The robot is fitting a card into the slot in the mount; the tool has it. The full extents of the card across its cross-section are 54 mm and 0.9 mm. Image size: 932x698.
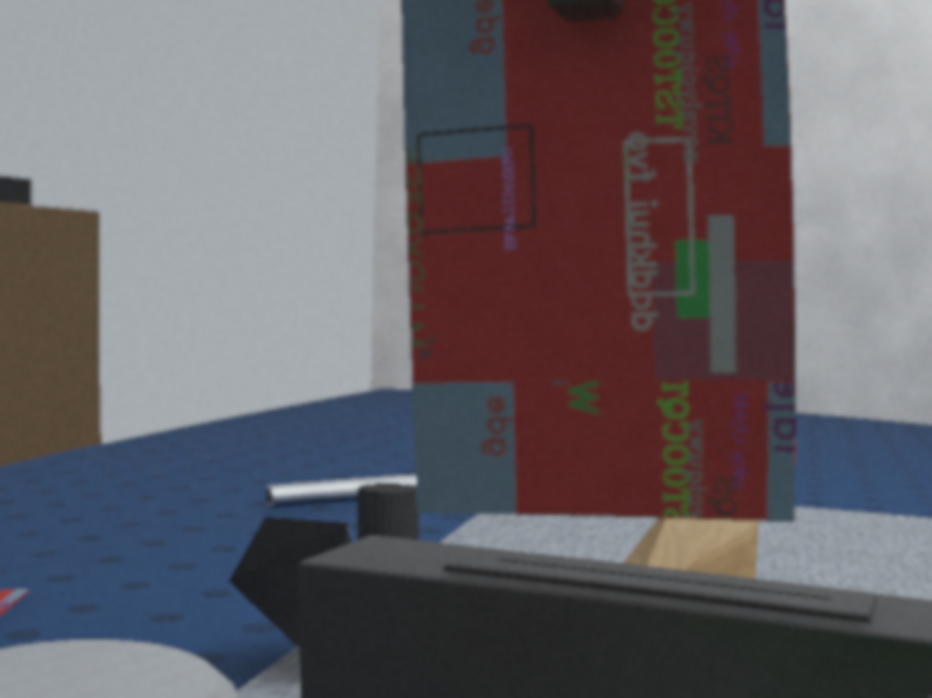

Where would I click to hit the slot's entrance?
[659, 577]

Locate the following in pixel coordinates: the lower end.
[600, 516]

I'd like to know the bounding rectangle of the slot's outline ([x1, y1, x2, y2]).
[502, 559, 825, 598]

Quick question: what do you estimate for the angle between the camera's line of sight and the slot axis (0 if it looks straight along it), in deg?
77°

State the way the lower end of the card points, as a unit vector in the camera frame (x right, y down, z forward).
[0.03, 0.97, 0.25]

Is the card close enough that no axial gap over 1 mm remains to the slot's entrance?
No

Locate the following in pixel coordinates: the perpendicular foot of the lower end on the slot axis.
[664, 498]

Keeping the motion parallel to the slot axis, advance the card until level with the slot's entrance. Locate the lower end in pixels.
[595, 604]

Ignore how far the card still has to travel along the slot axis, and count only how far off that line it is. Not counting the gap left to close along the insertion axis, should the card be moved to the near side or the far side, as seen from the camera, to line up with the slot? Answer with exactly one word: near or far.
far

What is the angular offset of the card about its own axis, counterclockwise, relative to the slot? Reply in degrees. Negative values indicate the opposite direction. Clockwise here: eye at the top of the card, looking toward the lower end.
5

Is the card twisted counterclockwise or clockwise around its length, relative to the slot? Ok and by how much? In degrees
Counterclockwise, 5°

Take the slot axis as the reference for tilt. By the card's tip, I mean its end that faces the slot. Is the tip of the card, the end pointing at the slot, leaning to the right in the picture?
Yes

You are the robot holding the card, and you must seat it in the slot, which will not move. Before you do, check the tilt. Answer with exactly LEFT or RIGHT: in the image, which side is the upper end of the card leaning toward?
LEFT
